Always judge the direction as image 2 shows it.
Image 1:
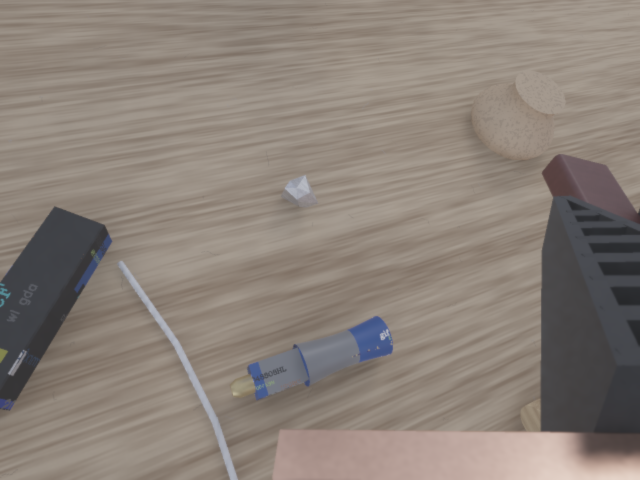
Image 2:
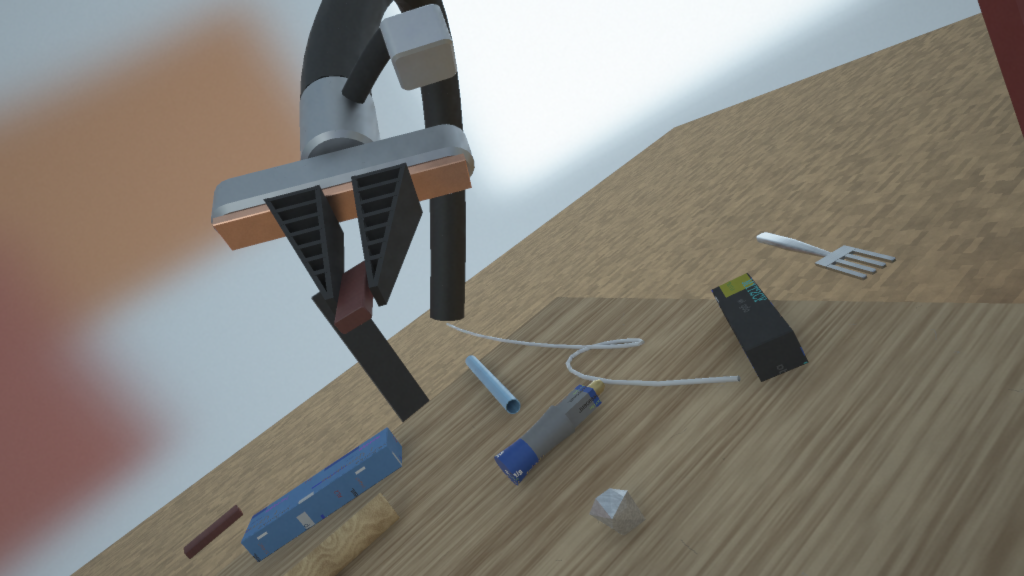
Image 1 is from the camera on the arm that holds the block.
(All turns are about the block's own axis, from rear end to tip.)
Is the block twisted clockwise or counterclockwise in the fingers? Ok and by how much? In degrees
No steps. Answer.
Counterclockwise, 18°
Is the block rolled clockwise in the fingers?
No
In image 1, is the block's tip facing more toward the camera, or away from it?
Away
